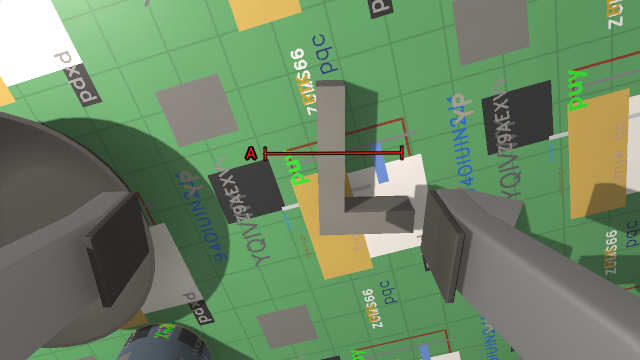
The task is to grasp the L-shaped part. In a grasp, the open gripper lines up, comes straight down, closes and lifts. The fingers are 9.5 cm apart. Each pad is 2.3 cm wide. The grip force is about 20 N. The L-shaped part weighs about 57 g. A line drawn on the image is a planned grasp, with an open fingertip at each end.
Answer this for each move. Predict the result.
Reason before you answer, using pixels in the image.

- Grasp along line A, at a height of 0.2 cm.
Open fingertips: (265, 153) and (401, 152)
Way in: clear.
The fingers overlap it by 2.2 cm from their tips.
Width at the pads: 1.7 cm
Once gripped, the pads press on it head-on.
Weight: about 57 g
Center of mass: (345, 178), 1.8 cm horizontally from the middle of where it's gripped
The pads can hold that.
Answer: It's held firmly, and lifts cleanly.
